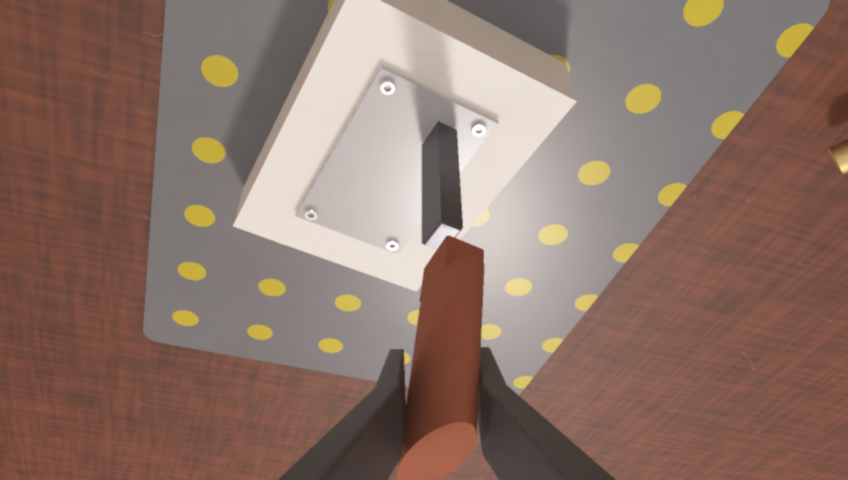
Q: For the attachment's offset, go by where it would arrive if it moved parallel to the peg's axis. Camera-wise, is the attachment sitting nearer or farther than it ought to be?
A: nearer

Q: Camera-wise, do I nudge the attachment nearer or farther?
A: farther

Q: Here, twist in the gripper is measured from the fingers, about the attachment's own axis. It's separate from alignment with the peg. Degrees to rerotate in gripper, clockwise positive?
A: -27°

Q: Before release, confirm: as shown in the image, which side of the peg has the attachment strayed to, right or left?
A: Right

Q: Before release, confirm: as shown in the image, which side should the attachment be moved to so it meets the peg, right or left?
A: Left

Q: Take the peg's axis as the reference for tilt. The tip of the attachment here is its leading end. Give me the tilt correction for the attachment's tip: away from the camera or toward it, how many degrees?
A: Toward the camera, 3°

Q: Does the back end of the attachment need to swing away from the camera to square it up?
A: Yes

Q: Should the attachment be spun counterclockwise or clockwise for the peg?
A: Clockwise

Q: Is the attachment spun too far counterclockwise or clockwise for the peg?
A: Counterclockwise

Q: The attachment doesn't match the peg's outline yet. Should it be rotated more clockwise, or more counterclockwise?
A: It should be rotated more clockwise.

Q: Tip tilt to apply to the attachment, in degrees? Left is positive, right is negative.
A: +6°

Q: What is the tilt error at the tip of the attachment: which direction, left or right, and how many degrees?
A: Right, 6°

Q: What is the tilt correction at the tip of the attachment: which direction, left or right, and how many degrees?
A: Left, 6°
